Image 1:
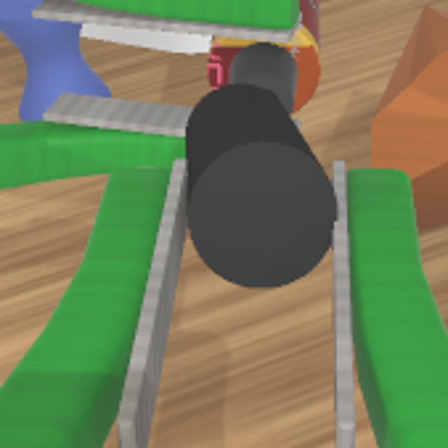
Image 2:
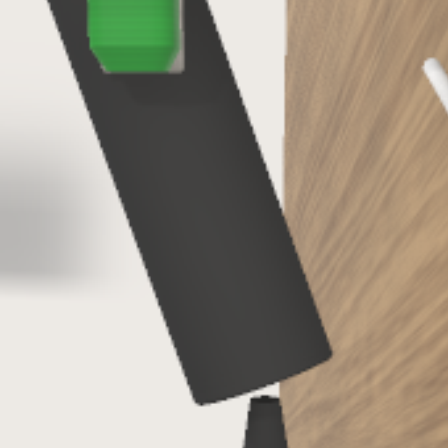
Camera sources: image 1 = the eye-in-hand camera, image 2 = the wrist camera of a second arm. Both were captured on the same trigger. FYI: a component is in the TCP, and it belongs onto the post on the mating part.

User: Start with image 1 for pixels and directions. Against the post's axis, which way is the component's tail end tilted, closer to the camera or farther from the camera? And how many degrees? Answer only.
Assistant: Closer, 20°

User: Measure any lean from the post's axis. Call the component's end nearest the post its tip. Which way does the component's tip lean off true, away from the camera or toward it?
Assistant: Away

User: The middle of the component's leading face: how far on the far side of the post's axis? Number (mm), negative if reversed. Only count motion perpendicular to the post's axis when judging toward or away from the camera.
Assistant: 0.4

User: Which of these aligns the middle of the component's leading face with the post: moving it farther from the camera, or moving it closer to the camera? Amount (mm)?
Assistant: Closer, 0.4 mm

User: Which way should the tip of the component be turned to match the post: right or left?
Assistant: Right

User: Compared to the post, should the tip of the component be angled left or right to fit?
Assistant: Right.
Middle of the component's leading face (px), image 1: [239, 136]
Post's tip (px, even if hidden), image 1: [259, 126]
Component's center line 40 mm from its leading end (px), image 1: [259, 201]
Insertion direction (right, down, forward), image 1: [0.00, -0.42, 0.91]
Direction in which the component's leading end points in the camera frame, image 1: [-0.11, -0.09, 0.99]
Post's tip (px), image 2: [265, 399]
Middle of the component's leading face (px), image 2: [264, 380]
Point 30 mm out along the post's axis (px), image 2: [262, 107]
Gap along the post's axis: 2.7 mm
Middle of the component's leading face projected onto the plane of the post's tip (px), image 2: [265, 405]
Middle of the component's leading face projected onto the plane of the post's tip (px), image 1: [240, 126]
